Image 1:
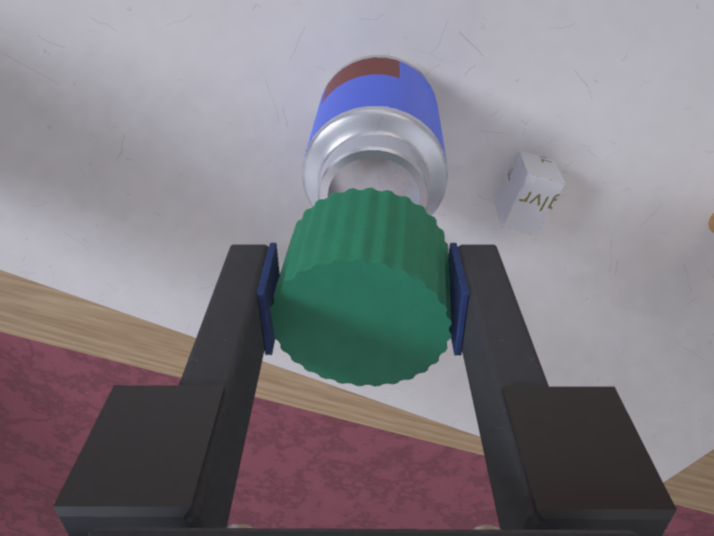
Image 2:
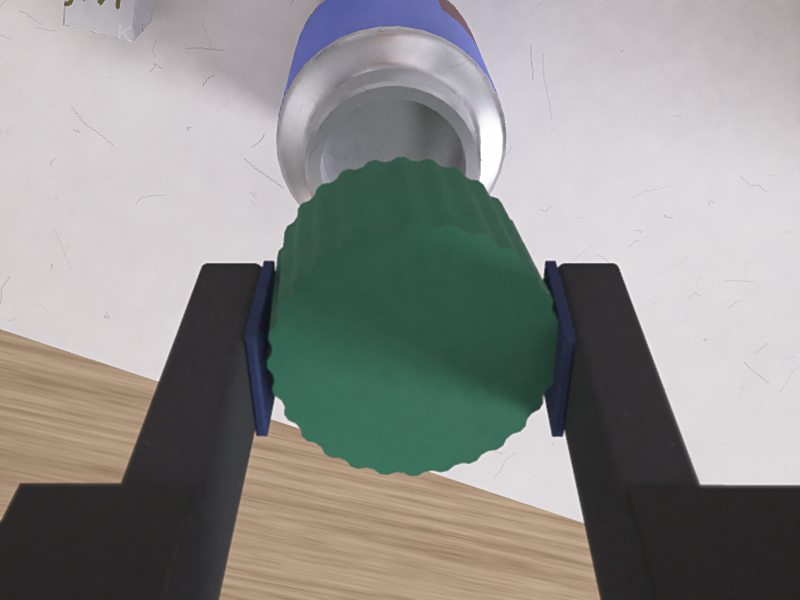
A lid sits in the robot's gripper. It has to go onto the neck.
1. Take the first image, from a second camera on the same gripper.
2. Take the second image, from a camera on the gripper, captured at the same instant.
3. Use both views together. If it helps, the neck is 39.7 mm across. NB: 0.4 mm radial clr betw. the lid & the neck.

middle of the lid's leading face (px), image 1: (368, 254)
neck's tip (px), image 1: (373, 199)
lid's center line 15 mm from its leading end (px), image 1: (364, 289)
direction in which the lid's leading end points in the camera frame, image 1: [0.10, -0.65, 0.75]
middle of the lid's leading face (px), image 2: (400, 275)
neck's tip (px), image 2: (393, 169)
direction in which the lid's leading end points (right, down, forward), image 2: [-0.08, -0.46, 0.88]
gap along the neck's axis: 39.7 mm
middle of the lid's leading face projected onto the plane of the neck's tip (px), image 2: (394, 189)
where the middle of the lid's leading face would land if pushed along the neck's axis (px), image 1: (373, 187)
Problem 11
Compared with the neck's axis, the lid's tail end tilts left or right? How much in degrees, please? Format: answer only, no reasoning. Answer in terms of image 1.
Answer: 2 deg left
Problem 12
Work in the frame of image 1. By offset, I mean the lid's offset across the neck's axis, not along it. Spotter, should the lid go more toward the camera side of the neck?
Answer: No
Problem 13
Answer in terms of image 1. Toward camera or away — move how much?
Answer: 4.7 mm away from the camera.
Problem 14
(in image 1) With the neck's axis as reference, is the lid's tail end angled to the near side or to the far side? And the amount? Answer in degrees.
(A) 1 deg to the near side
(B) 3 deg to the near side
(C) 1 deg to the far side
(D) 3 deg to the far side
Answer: D
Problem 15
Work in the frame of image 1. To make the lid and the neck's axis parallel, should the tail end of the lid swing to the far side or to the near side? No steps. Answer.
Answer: near side
